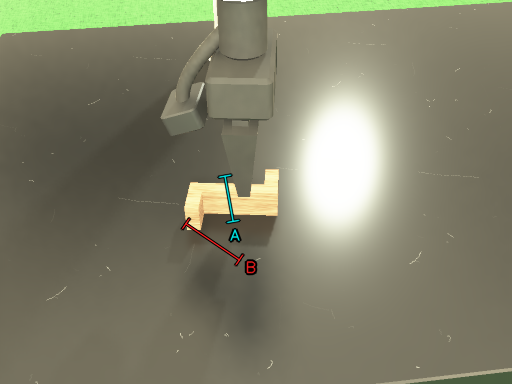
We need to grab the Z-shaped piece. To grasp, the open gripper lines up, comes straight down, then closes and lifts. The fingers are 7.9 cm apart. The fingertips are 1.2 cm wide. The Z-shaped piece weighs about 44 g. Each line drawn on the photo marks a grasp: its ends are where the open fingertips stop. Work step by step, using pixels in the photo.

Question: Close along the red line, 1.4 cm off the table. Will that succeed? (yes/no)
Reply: Open fingertips: [185, 223] and [239, 259]
Way in: a finger hits the Z-shaped piece at [186, 206].
Answer: no
